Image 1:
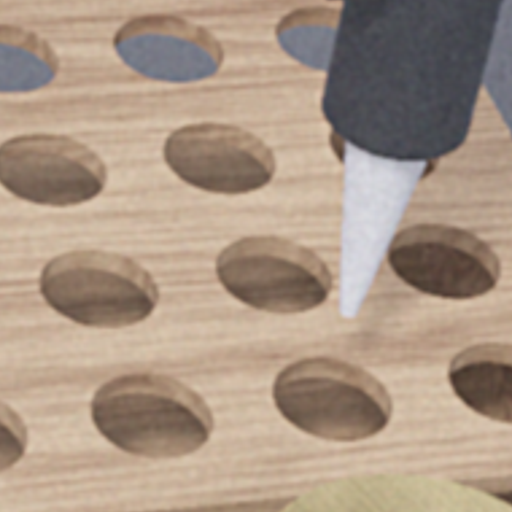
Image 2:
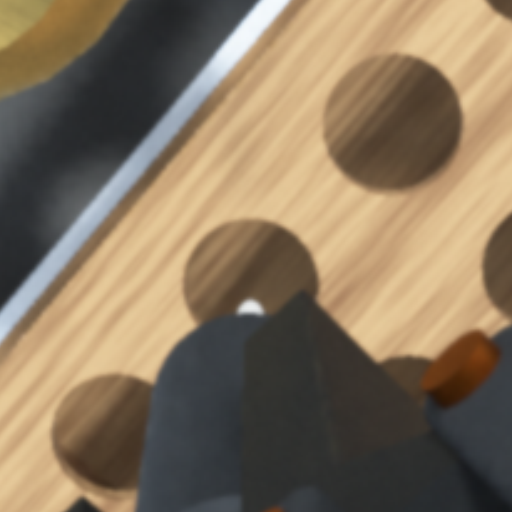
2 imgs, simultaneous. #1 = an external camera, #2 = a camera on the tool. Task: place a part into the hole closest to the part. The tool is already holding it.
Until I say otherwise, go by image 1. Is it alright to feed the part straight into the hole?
No. Swing the part's back end 3° nearer to the camera, pivoting on its tip. Then push it straight in.
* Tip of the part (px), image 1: (348, 310)
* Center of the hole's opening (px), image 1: (332, 399)
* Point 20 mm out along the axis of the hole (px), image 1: (361, 285)
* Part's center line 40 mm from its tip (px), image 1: (408, 57)
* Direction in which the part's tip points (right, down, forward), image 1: [-0.17, 0.79, 0.59]
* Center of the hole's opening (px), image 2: (251, 286)
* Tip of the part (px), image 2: (250, 311)
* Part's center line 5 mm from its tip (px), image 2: (250, 324)
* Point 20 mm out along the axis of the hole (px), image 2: (245, 329)
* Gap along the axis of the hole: 16 mm
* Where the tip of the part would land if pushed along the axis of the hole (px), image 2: (254, 277)
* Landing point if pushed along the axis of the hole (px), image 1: (325, 401)
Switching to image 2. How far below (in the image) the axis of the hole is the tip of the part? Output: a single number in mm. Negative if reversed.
-1
